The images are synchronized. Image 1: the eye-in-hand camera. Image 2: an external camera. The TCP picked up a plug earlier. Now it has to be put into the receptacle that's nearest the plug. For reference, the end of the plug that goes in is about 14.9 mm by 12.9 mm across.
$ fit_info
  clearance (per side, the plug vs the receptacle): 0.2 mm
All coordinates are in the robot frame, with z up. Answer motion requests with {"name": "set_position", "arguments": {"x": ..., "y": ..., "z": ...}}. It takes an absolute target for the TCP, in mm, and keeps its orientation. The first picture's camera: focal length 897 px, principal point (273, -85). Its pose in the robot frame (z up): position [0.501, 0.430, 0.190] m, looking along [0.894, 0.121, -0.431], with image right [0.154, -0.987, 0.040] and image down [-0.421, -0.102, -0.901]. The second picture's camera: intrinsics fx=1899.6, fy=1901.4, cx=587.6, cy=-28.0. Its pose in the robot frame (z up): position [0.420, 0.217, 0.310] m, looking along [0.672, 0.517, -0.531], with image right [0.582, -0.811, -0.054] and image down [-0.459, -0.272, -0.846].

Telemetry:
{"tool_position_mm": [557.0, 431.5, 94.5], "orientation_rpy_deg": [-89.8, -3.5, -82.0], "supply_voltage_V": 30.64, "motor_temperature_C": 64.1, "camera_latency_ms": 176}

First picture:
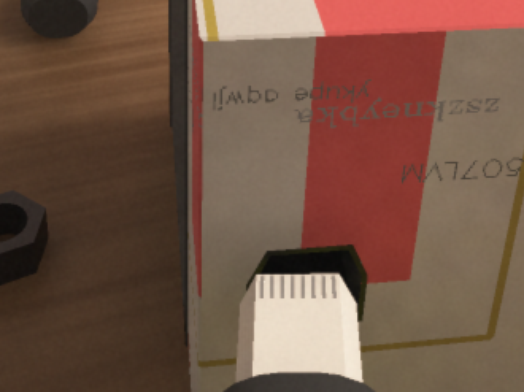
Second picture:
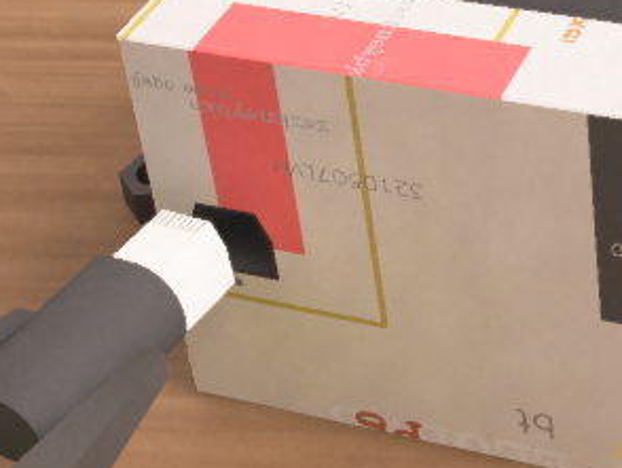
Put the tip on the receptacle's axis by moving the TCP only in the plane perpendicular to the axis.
{"name": "set_position", "arguments": {"x": 557.8, "y": 428.9, "z": 89.9}}
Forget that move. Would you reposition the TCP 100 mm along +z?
{"name": "set_position", "arguments": {"x": 557.0, "y": 431.5, "z": 194.5}}
